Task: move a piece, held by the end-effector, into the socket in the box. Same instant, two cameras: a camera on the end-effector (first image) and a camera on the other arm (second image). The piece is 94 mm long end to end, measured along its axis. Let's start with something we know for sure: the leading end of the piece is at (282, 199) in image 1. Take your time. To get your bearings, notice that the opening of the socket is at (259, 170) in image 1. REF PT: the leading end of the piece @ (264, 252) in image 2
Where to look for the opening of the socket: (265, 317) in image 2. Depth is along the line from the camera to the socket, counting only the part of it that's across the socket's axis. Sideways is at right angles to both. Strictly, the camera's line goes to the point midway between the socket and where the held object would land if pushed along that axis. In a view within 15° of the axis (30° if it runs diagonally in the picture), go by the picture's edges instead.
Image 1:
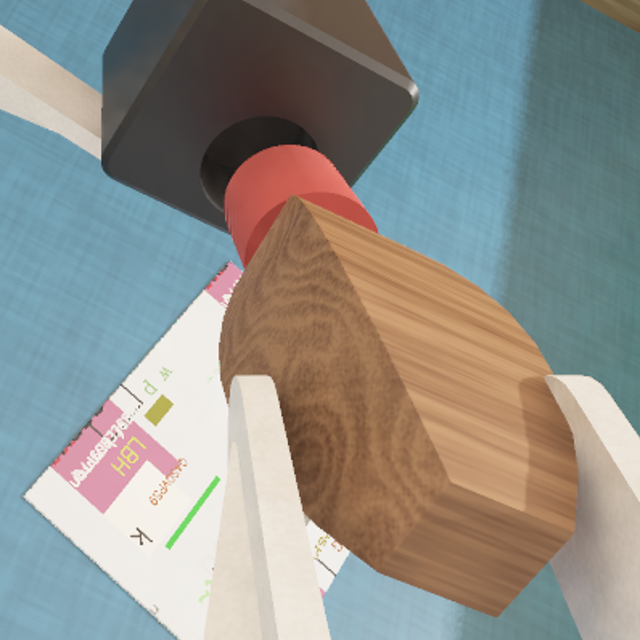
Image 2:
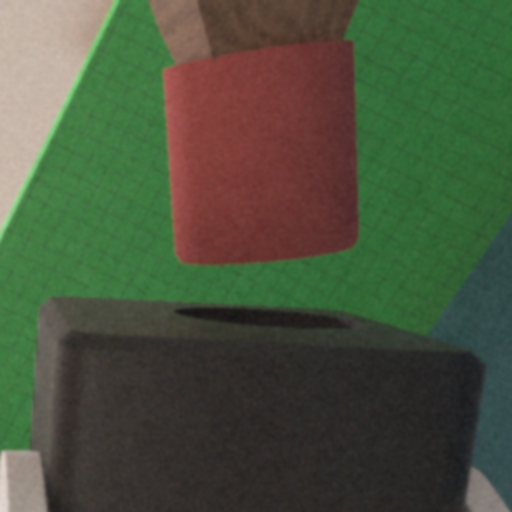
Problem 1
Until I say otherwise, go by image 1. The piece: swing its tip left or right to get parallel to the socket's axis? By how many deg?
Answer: right, 5°

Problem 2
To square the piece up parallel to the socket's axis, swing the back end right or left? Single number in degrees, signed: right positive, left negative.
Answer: -5

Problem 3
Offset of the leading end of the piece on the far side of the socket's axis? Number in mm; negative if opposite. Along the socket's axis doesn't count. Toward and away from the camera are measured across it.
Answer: +3

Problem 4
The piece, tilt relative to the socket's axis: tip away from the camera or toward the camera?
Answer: away

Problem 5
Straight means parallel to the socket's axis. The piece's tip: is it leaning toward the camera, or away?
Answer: away

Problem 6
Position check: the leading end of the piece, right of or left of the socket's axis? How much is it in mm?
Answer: right, 3 mm

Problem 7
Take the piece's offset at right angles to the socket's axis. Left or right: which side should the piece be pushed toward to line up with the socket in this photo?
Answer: left
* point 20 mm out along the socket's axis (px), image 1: (274, 227)
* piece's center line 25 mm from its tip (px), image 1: (313, 257)
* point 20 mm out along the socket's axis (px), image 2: (284, 152)
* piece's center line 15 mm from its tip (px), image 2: (259, 131)
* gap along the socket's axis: 8 mm
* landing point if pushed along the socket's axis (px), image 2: (258, 314)
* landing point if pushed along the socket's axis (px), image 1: (276, 178)
